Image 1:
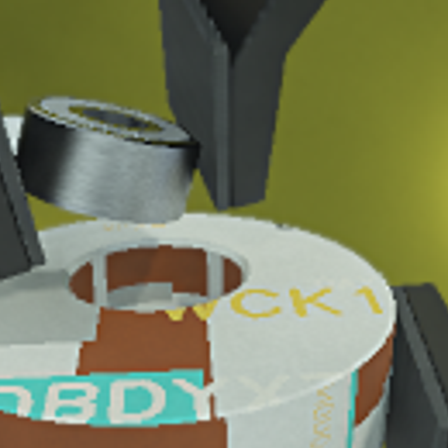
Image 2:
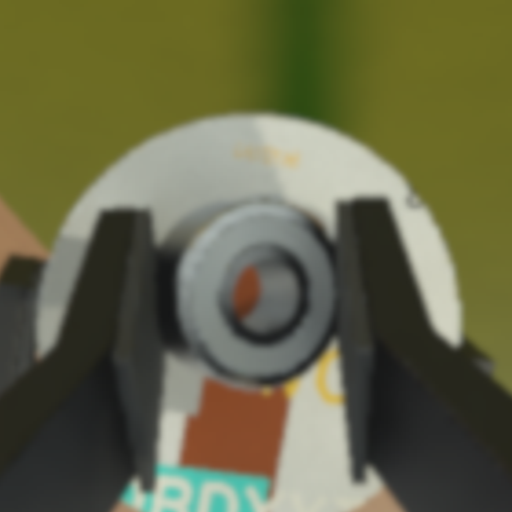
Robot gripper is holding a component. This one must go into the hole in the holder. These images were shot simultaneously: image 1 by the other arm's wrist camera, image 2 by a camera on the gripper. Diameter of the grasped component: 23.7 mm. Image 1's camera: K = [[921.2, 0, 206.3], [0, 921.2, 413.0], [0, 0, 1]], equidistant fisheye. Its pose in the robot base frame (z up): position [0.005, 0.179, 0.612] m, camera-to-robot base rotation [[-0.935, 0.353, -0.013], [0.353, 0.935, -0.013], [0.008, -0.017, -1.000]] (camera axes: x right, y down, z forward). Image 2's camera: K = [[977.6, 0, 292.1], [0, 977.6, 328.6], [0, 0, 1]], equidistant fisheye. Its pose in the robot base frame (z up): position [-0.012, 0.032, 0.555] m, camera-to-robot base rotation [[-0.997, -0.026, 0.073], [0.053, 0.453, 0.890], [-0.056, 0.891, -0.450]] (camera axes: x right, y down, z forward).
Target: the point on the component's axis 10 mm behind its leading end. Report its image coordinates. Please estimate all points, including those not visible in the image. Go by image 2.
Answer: [264, 295]
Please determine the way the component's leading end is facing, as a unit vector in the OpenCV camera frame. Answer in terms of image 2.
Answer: [-0.48, -0.10, 0.87]
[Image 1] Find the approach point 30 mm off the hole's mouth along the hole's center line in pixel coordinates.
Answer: [145, 56]
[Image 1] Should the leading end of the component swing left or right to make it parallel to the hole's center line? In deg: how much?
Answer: 16.8° right
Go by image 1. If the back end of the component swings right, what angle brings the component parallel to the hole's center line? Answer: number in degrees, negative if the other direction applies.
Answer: -16.8
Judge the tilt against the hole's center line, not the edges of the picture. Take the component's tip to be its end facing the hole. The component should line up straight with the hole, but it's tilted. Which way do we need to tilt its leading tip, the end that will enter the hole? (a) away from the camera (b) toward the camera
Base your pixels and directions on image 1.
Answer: a
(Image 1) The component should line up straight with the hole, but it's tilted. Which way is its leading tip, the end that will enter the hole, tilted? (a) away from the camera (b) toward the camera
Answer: b
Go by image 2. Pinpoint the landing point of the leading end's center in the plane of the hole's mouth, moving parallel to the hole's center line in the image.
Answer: [219, 282]
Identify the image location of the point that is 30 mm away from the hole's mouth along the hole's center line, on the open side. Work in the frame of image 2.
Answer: [313, 304]
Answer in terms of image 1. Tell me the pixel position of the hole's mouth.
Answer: [155, 270]
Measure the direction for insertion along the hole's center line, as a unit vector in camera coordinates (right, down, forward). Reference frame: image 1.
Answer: [0.02, 0.85, 0.53]
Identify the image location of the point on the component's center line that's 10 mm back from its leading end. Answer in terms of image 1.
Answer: [114, 120]
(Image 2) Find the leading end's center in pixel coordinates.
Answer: [230, 290]
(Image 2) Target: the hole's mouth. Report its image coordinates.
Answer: [268, 283]
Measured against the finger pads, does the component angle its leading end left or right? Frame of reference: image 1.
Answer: Left
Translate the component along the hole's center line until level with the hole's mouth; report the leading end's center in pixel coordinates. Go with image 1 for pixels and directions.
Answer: [103, 276]
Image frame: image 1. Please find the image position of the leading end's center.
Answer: [97, 192]
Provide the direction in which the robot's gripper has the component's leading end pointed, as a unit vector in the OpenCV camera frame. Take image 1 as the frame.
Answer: [-0.26, 0.86, 0.44]
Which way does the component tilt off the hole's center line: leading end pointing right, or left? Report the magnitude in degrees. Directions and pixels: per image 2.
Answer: 17.0° left
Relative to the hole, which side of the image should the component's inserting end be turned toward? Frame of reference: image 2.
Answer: Right
